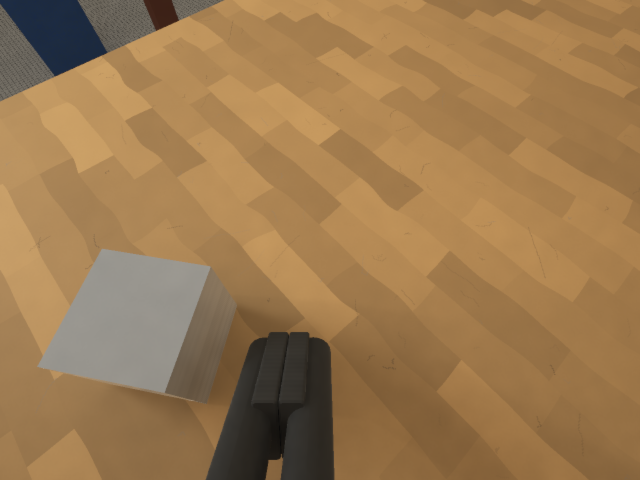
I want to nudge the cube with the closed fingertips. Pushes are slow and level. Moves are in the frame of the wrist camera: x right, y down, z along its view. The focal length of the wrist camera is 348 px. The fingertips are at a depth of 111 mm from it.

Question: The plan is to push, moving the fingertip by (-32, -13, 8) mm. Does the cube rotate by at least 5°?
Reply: Yes

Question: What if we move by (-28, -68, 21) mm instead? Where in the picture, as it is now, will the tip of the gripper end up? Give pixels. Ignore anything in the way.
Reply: (221, 159)

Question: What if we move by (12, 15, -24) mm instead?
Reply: (329, 448)

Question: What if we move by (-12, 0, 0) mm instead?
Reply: (252, 356)

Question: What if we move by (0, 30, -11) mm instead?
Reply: (287, 472)
